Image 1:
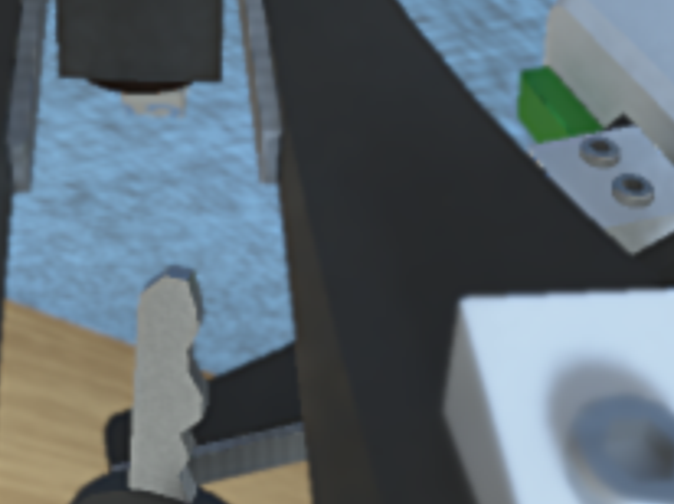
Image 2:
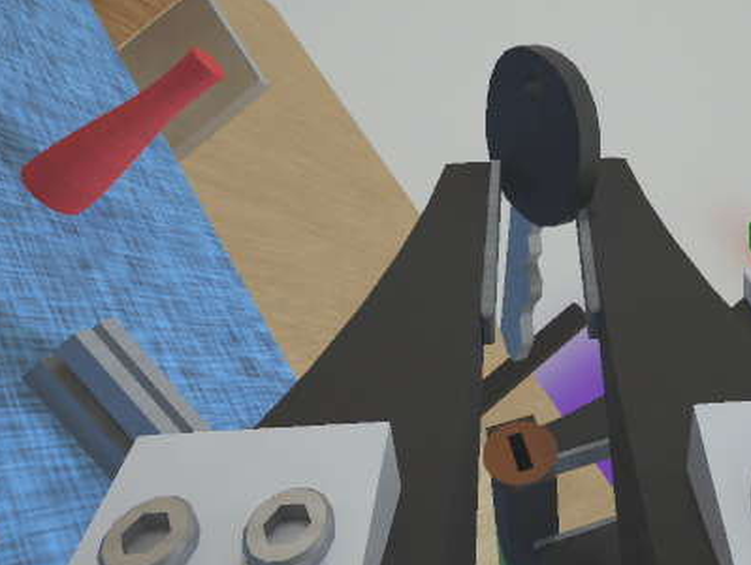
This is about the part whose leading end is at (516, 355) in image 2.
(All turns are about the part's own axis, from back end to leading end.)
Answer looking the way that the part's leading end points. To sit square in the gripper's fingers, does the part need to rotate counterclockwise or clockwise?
Clockwise

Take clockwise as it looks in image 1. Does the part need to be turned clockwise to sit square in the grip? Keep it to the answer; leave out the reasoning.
No

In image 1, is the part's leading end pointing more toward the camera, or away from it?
Toward

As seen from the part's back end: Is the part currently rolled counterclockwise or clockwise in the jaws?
Counterclockwise
